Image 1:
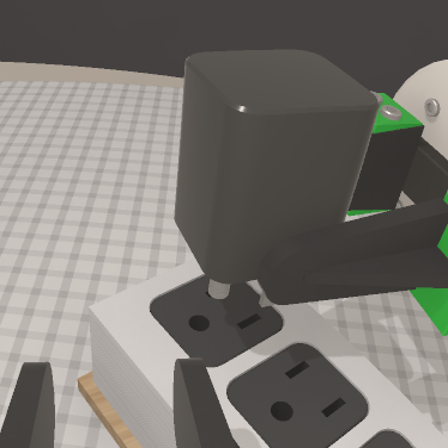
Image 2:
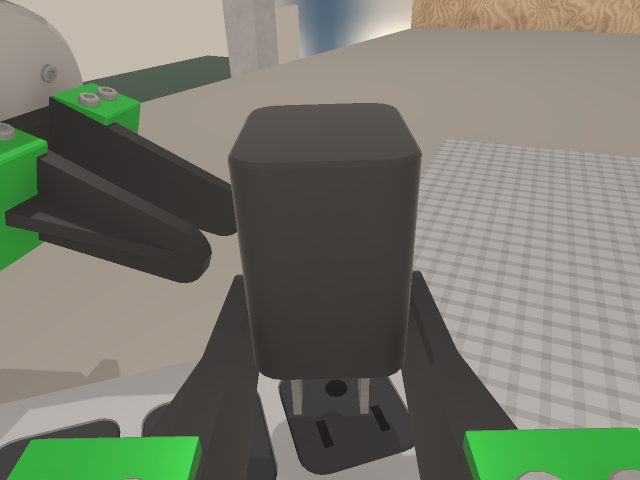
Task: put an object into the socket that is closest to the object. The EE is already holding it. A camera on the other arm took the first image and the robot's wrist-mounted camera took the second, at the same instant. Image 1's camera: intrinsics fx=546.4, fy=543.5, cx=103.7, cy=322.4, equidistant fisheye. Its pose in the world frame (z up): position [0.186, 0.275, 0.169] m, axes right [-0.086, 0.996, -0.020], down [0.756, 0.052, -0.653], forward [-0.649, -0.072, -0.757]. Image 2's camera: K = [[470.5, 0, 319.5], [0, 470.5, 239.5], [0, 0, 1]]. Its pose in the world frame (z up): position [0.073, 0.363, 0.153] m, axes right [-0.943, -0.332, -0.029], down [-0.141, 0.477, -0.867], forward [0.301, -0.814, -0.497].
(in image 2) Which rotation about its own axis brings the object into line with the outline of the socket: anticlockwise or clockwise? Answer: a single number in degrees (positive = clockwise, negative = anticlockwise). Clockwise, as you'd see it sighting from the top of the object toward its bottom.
-17.0
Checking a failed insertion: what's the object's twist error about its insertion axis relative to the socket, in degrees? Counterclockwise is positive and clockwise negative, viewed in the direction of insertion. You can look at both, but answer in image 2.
-17.0°
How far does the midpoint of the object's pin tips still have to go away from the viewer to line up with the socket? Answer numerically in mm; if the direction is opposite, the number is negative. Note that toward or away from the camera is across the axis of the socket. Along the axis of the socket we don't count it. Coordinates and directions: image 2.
3.2
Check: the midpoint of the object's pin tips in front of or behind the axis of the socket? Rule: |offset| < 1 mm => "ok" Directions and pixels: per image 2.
in front
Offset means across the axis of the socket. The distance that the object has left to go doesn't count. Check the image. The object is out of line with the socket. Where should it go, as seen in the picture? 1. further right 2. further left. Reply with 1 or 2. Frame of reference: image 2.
1
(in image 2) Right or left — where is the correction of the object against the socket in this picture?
Right
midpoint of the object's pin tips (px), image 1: [241, 288]
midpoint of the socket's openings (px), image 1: [217, 313]
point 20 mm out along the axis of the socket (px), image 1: [229, 254]
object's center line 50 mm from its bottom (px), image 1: [280, 91]
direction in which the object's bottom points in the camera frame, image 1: [0.02, 0.65, 0.76]
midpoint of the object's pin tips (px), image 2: [330, 382]
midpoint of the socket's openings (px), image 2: [344, 407]
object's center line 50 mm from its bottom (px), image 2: [324, 148]
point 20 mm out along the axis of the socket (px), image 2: [344, 339]
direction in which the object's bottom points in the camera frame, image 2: [0.03, 0.87, 0.50]
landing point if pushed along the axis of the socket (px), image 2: [331, 419]
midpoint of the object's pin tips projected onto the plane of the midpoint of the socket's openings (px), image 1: [233, 319]
